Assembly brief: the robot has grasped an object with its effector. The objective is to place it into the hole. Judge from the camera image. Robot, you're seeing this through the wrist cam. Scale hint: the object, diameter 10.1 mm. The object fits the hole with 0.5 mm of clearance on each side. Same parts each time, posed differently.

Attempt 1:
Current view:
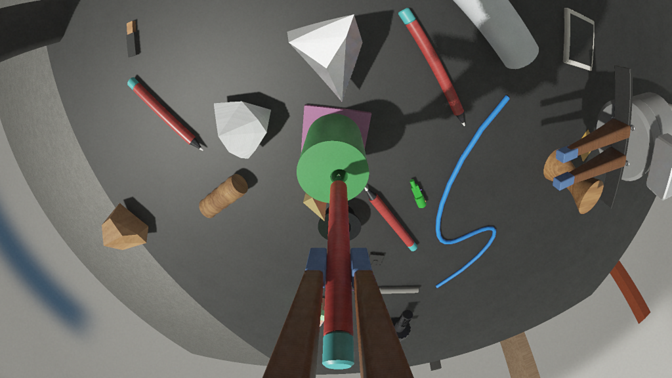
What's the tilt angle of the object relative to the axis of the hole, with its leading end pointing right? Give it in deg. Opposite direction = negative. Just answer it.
0
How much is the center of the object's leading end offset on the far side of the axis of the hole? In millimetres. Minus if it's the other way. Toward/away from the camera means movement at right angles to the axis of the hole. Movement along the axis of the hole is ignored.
-3
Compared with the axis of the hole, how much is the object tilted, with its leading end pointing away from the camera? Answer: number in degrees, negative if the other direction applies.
0
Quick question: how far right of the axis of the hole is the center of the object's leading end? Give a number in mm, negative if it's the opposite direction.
-1

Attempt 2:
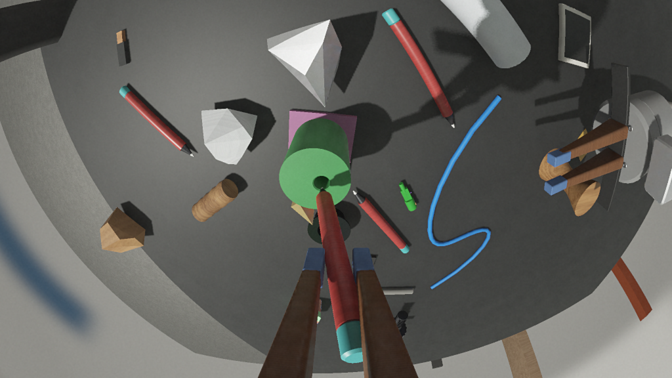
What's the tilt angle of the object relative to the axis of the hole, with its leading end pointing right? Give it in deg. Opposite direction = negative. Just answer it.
-7
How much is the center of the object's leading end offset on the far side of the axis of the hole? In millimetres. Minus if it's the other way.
+3
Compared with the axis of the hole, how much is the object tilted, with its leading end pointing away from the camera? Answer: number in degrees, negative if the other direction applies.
+10
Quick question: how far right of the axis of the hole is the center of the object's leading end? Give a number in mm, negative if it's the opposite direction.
0

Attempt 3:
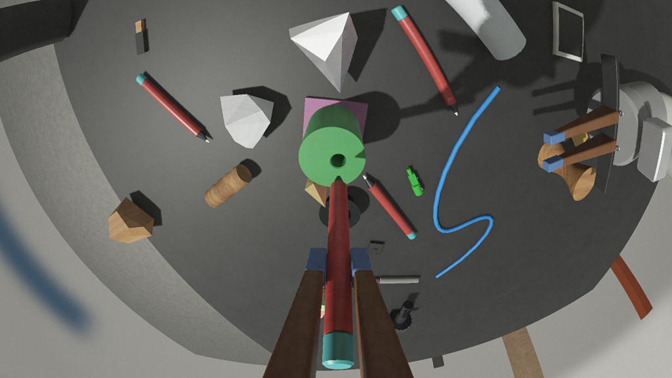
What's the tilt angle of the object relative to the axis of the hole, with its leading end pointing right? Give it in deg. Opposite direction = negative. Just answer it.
0
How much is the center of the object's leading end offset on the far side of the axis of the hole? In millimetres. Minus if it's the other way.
0
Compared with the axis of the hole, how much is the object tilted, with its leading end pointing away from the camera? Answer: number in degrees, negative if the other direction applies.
0
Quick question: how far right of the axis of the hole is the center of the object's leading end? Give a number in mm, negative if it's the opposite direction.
0

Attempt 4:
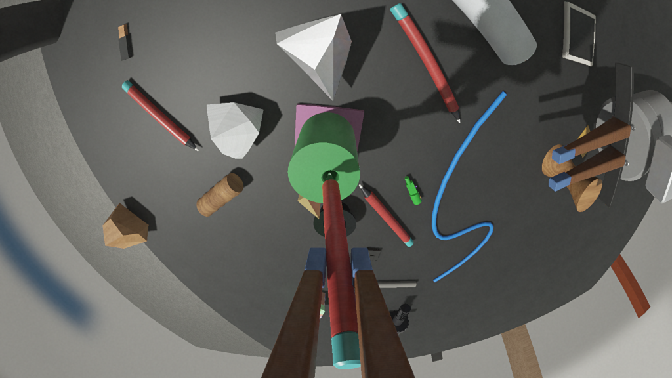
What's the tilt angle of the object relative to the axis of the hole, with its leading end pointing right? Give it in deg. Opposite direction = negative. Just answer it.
-5
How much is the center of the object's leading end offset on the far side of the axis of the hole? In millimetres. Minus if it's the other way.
-5
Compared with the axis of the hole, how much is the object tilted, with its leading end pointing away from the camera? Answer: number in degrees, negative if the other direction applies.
+2
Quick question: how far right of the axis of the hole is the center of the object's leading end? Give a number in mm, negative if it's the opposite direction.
-1

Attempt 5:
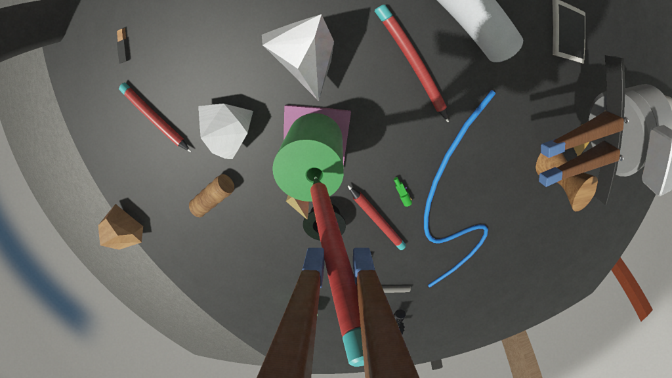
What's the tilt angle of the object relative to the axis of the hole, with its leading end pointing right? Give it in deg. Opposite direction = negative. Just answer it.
-11
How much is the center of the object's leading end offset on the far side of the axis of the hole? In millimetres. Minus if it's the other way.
-2
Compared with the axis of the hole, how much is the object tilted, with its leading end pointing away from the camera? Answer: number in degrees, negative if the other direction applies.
+3
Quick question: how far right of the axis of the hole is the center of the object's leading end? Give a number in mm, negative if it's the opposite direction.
+1
